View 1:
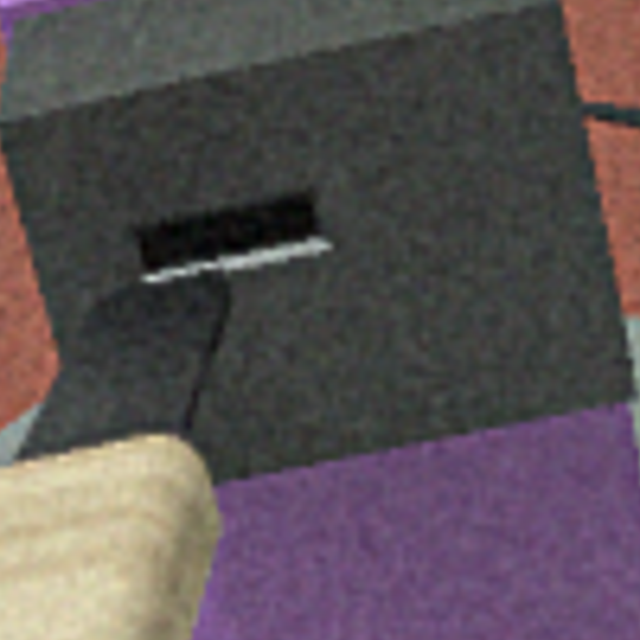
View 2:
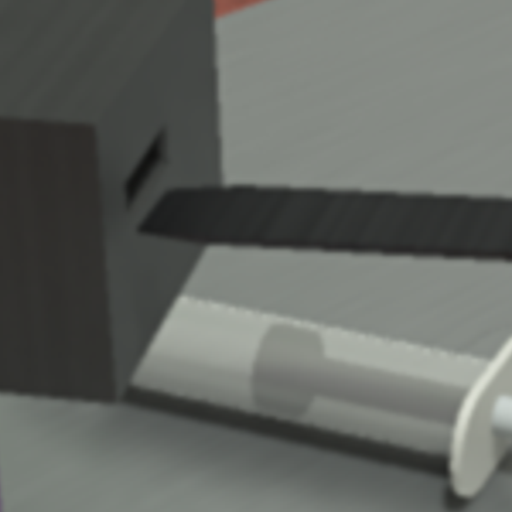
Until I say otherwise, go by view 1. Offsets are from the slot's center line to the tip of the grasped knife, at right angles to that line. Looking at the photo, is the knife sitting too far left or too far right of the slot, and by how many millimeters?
Too far left, 4.4 mm
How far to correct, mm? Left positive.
-4.4 mm
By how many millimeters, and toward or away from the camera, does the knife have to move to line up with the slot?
2.8 mm toward the camera.
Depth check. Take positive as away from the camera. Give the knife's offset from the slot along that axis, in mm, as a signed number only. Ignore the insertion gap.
+2.8
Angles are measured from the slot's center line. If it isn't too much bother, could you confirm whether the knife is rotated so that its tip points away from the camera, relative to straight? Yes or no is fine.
Yes
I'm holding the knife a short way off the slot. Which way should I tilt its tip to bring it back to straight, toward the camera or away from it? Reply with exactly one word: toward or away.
toward
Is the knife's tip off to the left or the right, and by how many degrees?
The right, 6°
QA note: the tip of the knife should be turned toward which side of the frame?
Left
